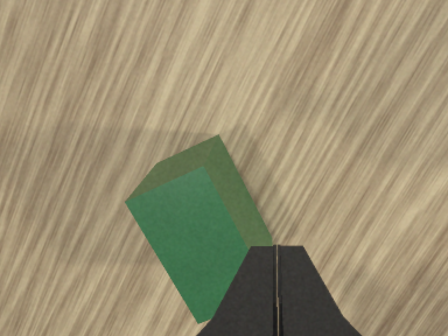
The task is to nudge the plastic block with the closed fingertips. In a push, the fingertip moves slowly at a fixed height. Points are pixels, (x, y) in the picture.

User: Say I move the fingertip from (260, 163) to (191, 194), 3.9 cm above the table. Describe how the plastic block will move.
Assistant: It slides, and turns counterclockwise by about 35° (seen from above).

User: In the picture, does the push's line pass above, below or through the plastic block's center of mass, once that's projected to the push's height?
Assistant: Above it

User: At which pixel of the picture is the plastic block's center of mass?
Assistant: (209, 222)

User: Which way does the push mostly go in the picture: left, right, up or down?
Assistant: left
